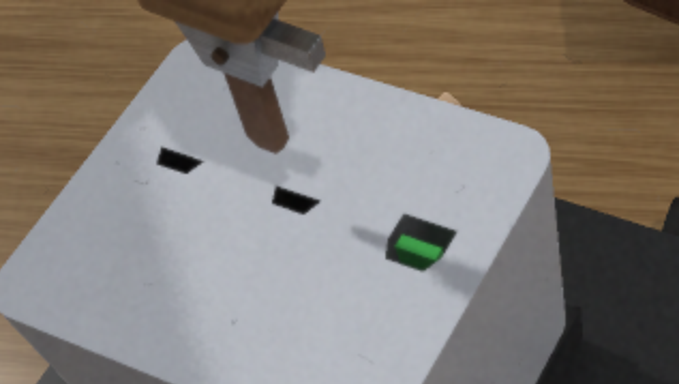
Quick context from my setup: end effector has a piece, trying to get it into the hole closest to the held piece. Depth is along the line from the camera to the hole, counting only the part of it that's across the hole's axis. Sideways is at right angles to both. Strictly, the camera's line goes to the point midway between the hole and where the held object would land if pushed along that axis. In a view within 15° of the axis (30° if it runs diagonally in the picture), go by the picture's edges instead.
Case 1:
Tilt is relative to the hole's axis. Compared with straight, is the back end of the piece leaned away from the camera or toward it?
Toward the camera

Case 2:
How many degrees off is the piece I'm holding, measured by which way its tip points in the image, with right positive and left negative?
-4°

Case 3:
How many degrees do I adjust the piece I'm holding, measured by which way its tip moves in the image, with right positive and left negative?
4°
